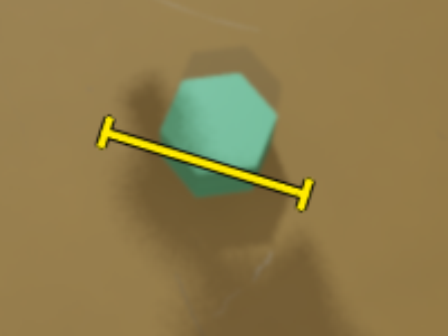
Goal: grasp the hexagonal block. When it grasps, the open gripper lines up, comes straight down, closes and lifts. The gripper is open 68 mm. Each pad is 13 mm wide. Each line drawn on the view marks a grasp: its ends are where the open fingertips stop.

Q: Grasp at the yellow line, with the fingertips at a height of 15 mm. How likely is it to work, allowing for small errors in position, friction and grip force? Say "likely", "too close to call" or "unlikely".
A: likely
